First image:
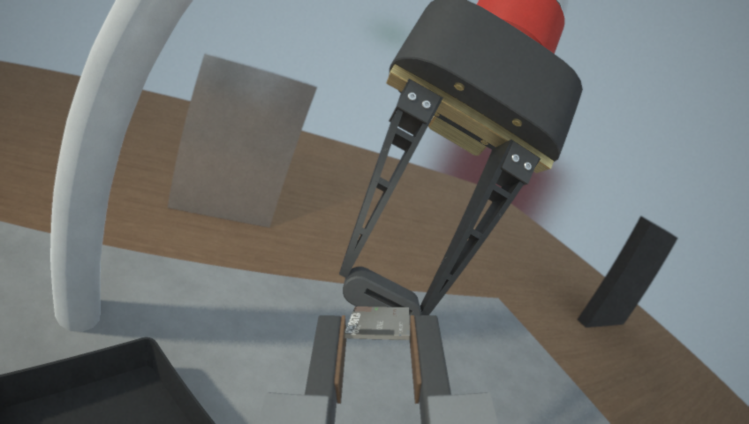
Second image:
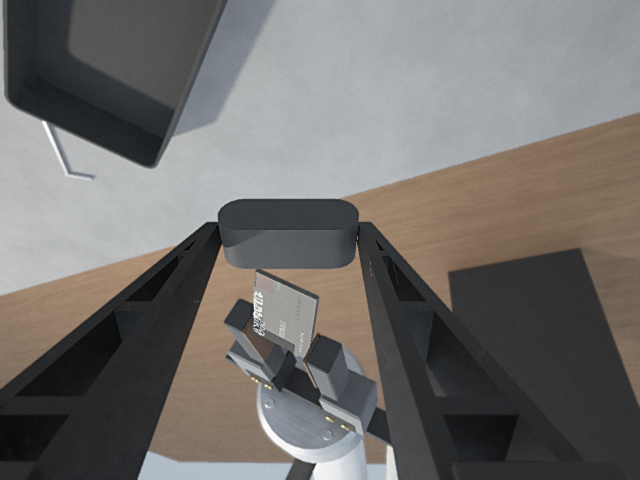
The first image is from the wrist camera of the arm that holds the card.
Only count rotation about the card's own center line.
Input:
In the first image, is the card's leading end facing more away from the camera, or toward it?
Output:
away
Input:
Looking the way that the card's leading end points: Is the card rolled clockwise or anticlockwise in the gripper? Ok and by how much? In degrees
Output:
clockwise, 0.2 degrees
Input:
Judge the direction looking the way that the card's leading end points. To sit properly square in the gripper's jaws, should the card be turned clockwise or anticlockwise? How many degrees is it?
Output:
anticlockwise, 0.2 degrees
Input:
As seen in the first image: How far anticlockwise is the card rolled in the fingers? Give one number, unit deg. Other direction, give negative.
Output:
-0.2
